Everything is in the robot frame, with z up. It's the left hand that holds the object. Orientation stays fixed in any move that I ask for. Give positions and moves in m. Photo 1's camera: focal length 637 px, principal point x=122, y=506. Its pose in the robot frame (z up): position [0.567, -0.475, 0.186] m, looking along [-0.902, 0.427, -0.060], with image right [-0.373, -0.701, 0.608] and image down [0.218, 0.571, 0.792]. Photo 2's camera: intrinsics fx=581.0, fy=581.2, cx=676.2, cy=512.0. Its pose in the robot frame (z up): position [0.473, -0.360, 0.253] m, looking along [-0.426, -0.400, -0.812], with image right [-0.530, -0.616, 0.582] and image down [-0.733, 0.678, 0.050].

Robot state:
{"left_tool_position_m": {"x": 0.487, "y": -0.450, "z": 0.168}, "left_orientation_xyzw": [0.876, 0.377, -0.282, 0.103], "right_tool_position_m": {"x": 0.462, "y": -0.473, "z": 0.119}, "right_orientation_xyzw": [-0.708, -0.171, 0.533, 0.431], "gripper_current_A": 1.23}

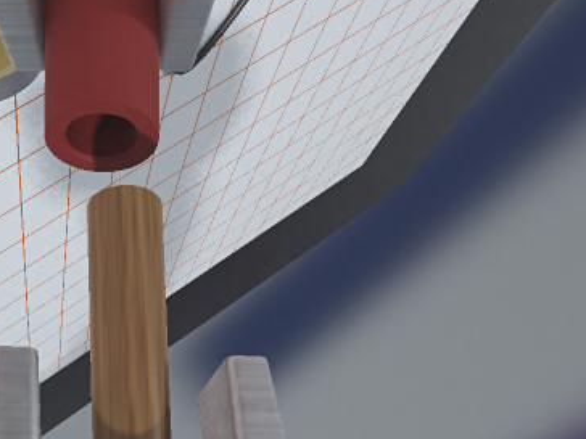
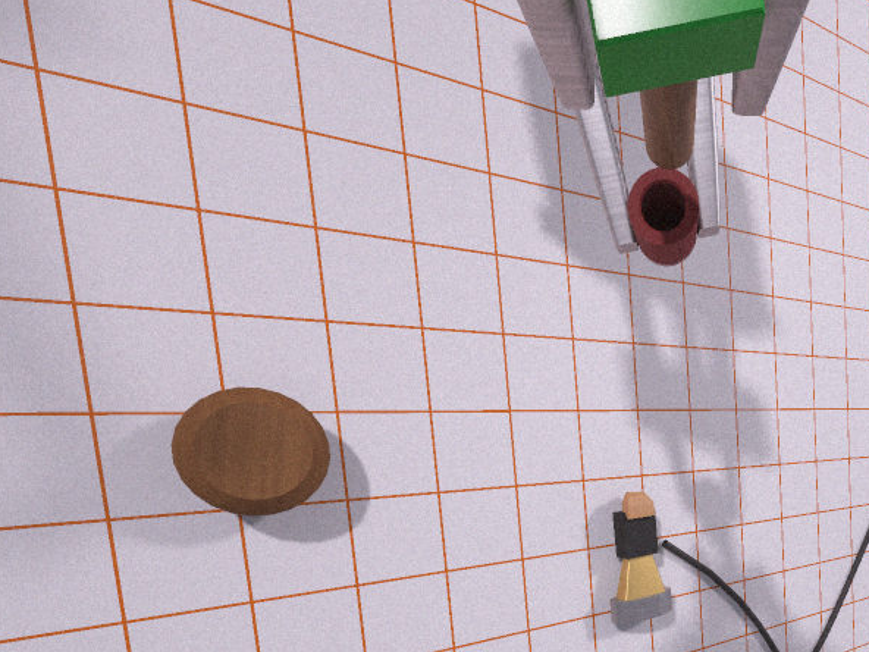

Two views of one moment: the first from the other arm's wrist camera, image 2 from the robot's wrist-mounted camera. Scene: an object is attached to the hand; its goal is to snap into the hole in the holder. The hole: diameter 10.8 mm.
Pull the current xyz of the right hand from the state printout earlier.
{"x": 0.462, "y": -0.473, "z": 0.119}
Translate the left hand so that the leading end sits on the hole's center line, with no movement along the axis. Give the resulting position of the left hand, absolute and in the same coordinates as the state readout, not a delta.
{"x": 0.481, "y": -0.444, "z": 0.166}
